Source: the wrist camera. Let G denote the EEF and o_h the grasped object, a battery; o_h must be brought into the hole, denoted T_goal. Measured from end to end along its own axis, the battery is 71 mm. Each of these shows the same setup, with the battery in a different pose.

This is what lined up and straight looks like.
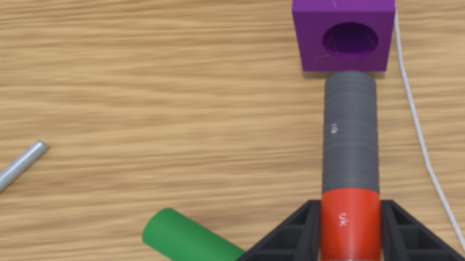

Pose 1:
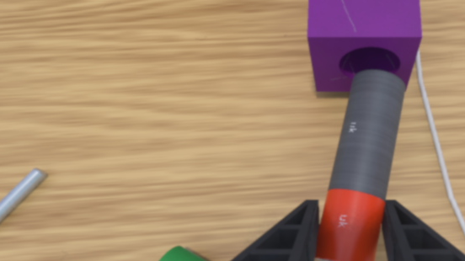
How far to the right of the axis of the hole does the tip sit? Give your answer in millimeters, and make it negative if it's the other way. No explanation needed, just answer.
4

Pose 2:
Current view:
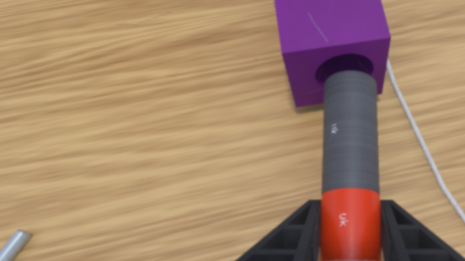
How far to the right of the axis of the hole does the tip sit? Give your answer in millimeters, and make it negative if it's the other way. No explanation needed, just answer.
1
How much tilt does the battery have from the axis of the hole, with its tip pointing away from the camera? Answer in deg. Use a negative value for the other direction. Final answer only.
1
